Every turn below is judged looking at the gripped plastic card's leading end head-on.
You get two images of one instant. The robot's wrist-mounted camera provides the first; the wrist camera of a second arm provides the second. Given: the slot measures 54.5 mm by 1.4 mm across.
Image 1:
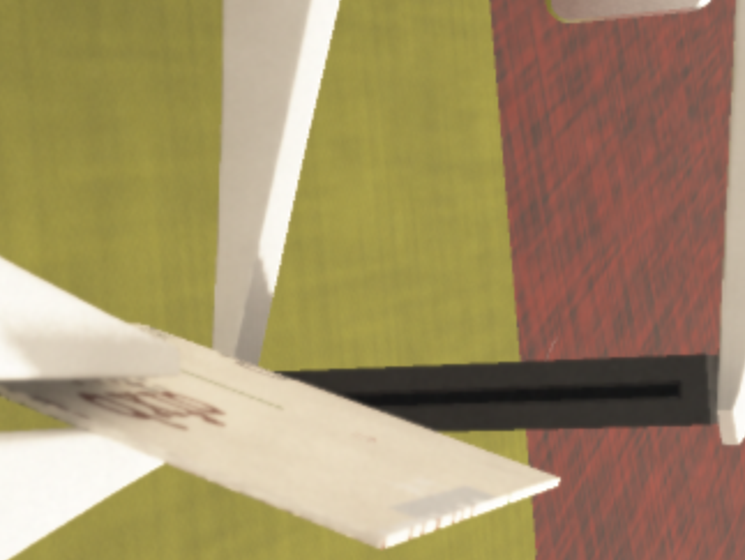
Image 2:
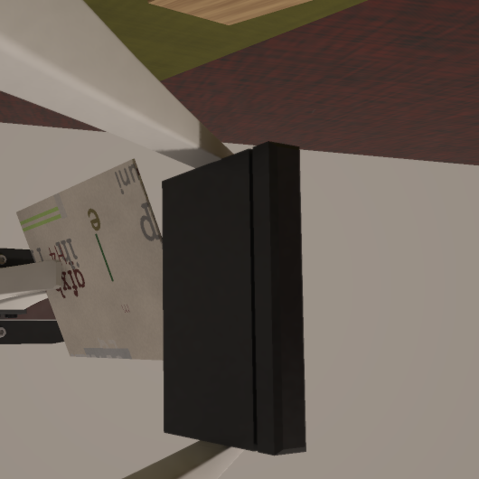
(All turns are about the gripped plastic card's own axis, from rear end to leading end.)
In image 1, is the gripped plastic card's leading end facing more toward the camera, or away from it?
away
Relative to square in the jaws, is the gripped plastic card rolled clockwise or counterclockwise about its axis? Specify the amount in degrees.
counterclockwise, 22°
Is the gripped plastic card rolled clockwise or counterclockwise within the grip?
counterclockwise
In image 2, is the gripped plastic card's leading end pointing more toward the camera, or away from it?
toward
